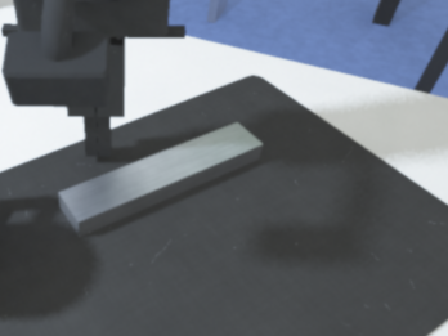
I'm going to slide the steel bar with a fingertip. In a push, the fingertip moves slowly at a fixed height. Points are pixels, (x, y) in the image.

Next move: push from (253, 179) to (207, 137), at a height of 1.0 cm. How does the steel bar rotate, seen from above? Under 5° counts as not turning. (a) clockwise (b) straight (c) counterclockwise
c
